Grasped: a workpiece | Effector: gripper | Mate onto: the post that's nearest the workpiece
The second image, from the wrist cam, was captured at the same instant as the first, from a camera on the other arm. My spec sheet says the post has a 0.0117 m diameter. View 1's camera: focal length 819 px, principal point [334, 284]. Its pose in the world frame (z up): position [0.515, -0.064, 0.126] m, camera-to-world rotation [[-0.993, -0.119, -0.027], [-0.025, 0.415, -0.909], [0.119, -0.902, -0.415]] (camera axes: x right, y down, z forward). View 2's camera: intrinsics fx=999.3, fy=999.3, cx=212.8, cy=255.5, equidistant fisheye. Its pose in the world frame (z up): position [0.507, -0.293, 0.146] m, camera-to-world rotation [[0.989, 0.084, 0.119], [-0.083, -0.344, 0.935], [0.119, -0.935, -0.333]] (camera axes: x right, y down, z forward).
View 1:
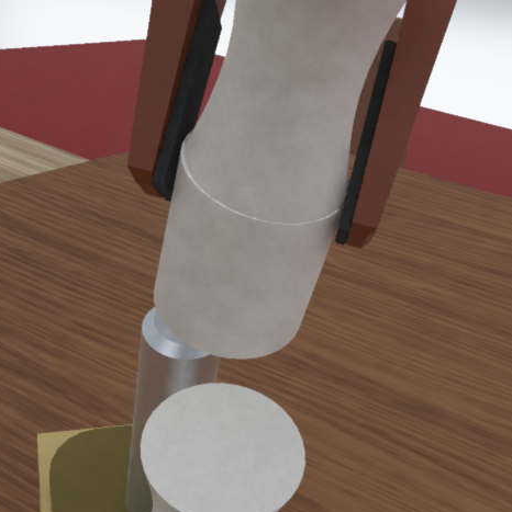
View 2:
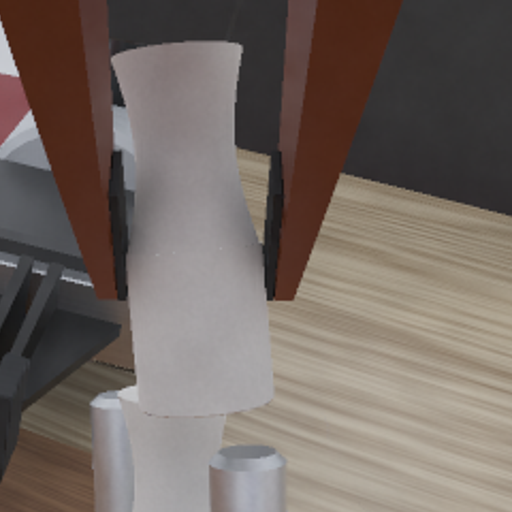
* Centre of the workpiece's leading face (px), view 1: [228, 303]
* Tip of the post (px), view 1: [184, 321]
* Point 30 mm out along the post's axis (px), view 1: [210, 145]
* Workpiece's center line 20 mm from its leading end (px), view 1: [261, 187]
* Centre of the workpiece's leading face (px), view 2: [207, 403]
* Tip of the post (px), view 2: [247, 451]
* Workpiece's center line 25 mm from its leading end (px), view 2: [192, 235]
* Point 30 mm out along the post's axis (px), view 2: [243, 249]
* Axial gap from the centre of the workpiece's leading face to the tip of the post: 7.2 mm
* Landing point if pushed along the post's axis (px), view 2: [208, 450]
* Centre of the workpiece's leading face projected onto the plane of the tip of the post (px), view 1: [221, 339]
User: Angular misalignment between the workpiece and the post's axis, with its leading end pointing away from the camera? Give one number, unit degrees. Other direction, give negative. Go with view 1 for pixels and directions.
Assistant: 1
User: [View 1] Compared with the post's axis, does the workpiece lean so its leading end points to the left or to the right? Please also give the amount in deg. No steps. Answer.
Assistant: 4° left
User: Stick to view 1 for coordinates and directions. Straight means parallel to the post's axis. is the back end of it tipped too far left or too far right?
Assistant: right
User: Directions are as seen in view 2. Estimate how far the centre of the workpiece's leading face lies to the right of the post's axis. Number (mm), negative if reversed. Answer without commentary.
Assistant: -5.9
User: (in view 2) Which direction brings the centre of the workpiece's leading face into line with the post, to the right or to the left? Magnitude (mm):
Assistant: 5.9 mm right
